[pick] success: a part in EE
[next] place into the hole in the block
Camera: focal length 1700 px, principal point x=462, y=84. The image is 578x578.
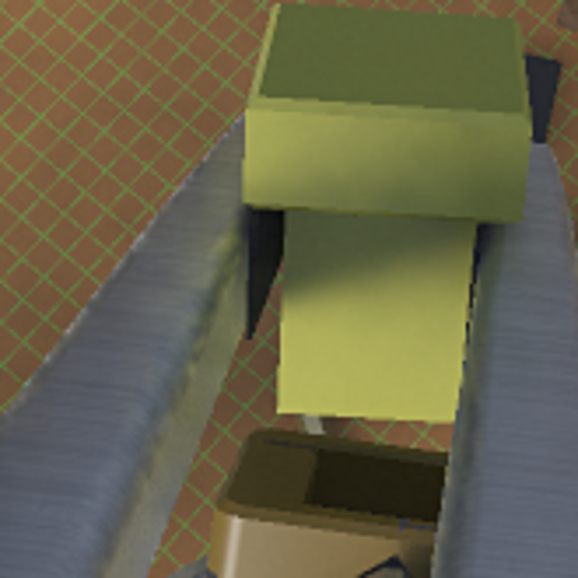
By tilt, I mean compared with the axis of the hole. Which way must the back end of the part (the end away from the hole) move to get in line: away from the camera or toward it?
Away from the camera

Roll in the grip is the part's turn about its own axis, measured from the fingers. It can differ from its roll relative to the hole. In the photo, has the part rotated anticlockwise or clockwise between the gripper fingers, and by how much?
It has rotated 6° anticlockwise between the fingers.

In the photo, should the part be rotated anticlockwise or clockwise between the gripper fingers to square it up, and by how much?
It should be rotated 6° clockwise between the fingers.

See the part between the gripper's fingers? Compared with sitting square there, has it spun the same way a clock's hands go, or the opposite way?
It has spun the opposite way to a clock's hands, by 6°.

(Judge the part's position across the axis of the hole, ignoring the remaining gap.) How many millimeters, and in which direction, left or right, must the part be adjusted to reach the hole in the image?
5.6 mm, right

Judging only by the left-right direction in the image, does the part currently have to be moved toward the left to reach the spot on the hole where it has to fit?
No

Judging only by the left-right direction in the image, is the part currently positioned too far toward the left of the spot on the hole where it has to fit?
Yes

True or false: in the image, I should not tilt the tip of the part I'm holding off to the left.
False

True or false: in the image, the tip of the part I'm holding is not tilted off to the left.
True

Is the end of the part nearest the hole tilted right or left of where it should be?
right
